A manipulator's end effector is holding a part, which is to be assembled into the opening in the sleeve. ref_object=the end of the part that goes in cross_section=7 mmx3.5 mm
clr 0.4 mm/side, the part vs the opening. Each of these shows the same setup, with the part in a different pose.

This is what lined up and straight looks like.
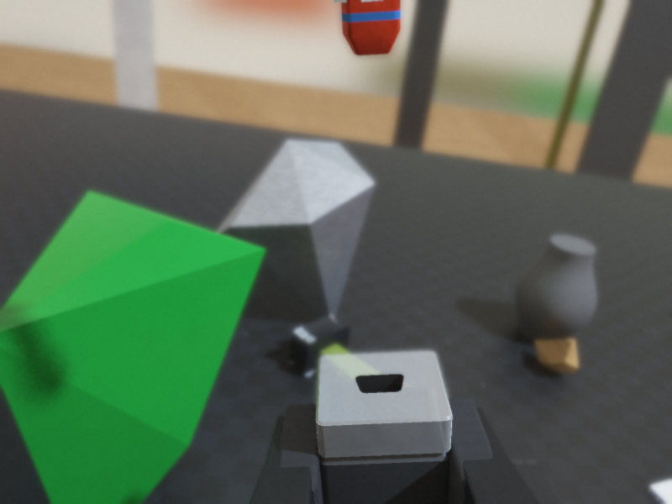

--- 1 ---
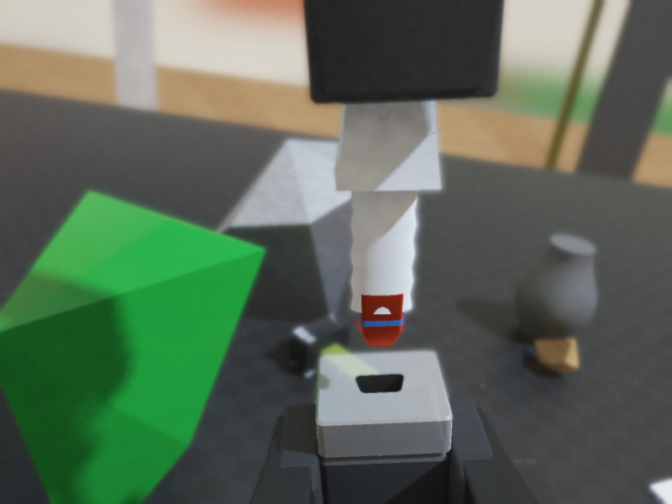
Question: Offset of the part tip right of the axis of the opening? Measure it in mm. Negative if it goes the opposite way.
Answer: 0.1
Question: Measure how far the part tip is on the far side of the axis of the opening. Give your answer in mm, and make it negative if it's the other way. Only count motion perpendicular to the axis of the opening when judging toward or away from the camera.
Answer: -2.7
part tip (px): (380, 340)
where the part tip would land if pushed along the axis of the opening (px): (381, 395)

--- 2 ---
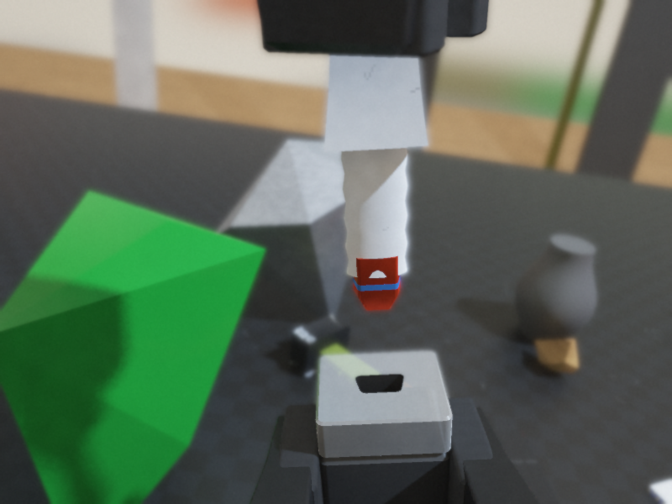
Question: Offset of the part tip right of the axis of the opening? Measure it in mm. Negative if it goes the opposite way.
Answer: -0.1
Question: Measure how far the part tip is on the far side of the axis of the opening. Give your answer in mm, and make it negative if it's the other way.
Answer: -0.2
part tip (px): (377, 306)
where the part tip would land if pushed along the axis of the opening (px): (379, 384)

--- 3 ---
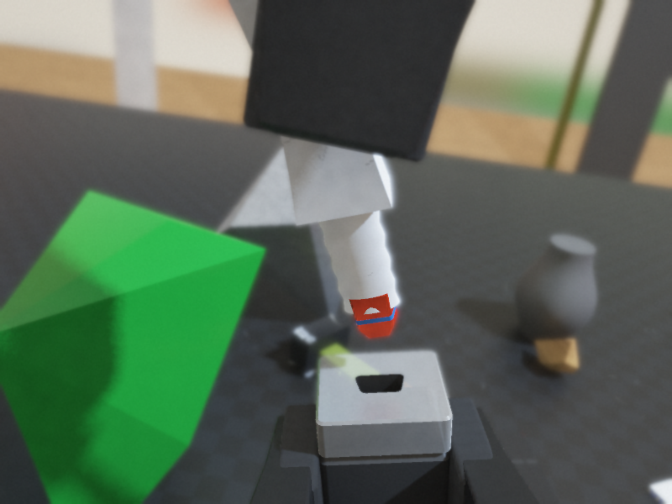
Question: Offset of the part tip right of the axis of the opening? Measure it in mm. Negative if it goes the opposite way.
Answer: 0.0
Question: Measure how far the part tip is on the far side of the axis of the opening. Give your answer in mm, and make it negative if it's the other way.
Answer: 3.7
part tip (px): (378, 332)
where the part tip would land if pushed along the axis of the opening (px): (379, 368)

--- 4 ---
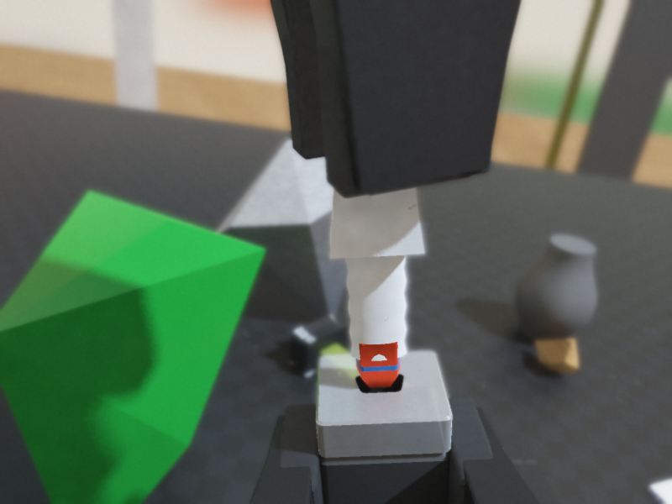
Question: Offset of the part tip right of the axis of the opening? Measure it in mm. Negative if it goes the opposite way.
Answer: -0.1
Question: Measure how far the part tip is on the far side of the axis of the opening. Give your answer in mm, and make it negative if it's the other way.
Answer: 0.0
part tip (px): (379, 382)
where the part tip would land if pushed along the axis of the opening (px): (379, 383)
